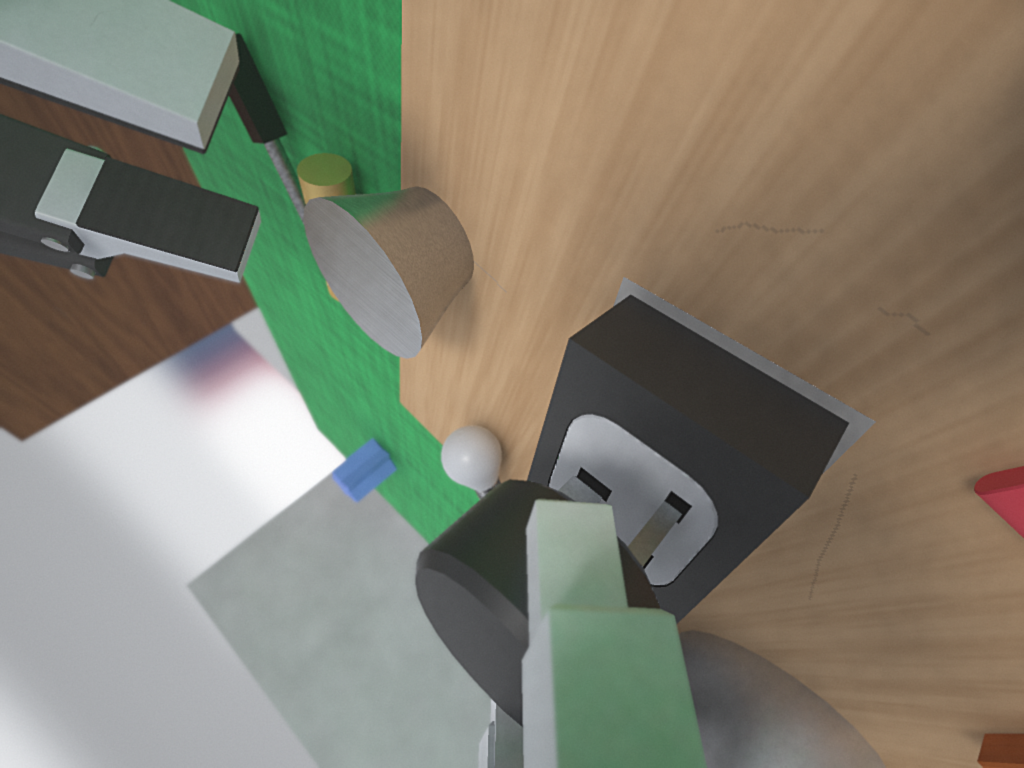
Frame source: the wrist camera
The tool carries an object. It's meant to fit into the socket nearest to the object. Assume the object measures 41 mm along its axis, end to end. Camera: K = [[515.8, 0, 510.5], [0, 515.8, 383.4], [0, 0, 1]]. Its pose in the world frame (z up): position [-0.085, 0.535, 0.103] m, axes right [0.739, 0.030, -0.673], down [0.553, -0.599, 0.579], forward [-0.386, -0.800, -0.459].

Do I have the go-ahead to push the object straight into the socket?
Yes. It's lined up and straight, so slide it straight in.
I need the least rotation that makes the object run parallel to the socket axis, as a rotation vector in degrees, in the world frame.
[0, 0, 0]
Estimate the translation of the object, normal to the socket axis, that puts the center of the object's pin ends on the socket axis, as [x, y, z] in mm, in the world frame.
[0.2, 0.0, 0.0]
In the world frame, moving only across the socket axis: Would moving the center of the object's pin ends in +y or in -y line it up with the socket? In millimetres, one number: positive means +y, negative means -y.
0.0
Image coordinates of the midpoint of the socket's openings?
(620, 505)
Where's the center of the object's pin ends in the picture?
(613, 511)
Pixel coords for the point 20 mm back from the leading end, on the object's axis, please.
(559, 573)
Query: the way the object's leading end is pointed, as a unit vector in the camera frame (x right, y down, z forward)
[0.66, -0.47, 0.59]
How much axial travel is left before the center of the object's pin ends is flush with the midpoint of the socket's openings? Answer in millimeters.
2.4 mm
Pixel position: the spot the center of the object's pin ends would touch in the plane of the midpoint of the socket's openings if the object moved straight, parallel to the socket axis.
(619, 504)
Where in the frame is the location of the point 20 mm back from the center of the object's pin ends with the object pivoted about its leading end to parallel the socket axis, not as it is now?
(559, 573)
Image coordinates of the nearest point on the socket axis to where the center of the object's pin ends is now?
(614, 512)
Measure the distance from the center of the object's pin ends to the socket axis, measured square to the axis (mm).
0.2
